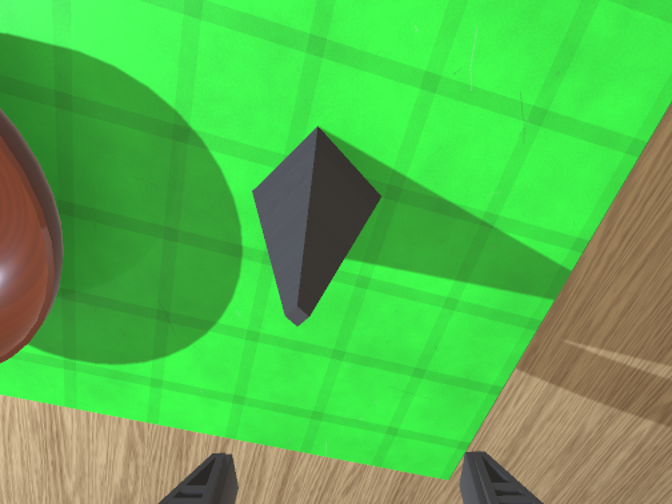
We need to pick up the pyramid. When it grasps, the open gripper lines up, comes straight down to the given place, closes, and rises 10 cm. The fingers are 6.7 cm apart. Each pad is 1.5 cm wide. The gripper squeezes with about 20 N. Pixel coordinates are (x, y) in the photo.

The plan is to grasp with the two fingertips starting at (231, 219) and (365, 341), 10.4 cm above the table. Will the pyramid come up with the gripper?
Yes.
